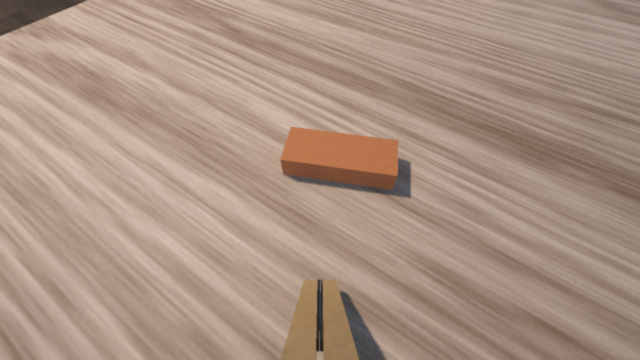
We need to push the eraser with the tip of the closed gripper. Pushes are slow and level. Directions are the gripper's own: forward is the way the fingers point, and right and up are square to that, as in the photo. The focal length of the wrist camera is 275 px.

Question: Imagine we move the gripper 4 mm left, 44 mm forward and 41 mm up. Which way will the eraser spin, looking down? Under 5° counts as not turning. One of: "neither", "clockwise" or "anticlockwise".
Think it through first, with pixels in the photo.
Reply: The push goes from (320, 284) to (312, 160).
In the photo, it goes mostly up.
The center of mass is at (340, 157).
The push's line passes left of the center of mass.
Pushing up, left of the center of mass, turns it clockwise.
Answer: clockwise
